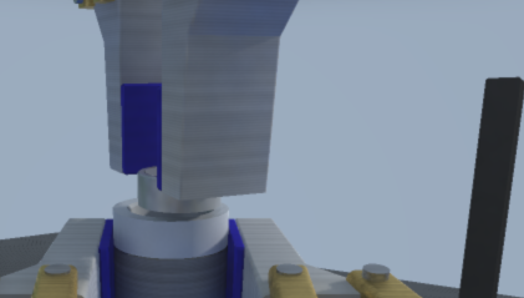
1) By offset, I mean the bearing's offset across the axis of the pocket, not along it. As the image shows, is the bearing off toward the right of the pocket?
Yes
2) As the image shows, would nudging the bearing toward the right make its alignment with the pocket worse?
Yes
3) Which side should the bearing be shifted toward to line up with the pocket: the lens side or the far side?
the far side
